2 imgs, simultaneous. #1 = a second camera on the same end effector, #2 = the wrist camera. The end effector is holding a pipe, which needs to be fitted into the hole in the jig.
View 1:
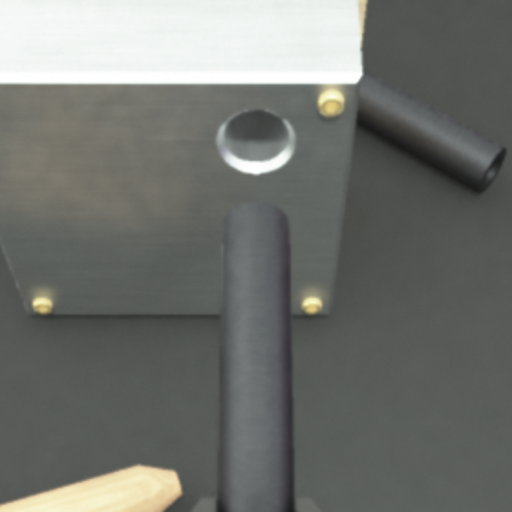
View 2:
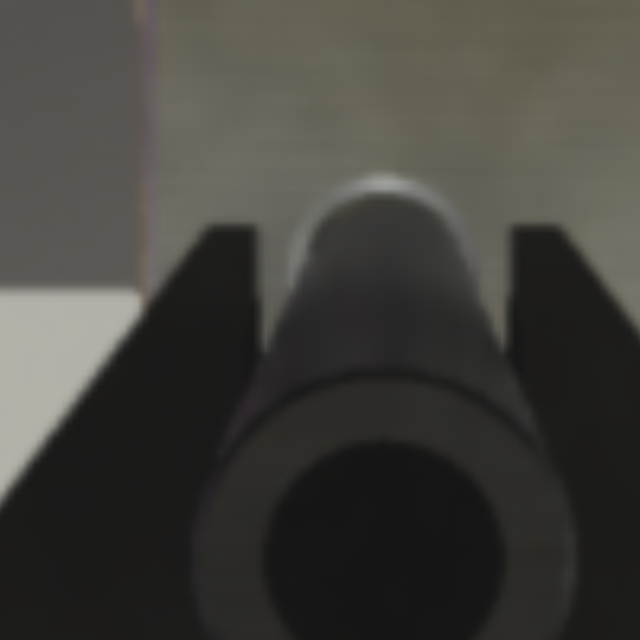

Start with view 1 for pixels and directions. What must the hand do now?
It's lined up and straight, so guide it straight in.
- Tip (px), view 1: (255, 226)
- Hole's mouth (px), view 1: (256, 142)
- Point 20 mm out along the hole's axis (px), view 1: (256, 218)
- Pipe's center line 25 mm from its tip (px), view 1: (255, 332)
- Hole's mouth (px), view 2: (383, 272)
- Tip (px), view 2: (383, 292)
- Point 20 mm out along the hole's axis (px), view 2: (383, 290)
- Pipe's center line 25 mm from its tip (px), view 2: (383, 321)
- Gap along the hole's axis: 22 mm
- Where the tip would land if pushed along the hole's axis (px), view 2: (383, 272)
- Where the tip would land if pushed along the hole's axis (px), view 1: (255, 142)
